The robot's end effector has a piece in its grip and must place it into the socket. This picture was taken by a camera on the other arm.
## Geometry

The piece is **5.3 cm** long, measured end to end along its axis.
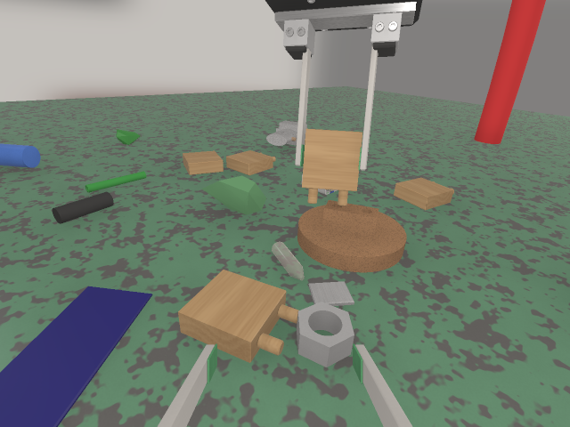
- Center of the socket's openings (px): [351, 208]
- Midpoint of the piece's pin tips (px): [327, 204]
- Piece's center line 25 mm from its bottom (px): [330, 170]
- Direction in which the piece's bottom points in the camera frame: [-0.06, 0.99, 0.15]
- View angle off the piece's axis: 83.4°
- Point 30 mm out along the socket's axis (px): [357, 169]
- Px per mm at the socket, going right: 1.4
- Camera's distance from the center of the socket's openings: 24.3 cm
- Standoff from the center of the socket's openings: 1.1 mm
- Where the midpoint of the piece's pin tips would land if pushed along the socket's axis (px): [327, 205]
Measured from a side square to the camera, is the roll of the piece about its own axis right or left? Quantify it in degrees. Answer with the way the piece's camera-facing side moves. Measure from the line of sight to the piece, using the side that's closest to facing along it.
4.3° right
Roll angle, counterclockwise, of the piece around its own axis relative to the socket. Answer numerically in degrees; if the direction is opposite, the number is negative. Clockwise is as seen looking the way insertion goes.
13.9
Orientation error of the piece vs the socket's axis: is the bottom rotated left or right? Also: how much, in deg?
2.5° right
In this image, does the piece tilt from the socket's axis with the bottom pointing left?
No
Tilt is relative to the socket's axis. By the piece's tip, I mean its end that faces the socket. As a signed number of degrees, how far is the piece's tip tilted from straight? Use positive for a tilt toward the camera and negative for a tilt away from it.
+17.8°
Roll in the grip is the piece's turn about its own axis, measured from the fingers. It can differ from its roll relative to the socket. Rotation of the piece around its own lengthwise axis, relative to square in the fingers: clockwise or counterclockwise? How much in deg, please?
13.9° counterclockwise
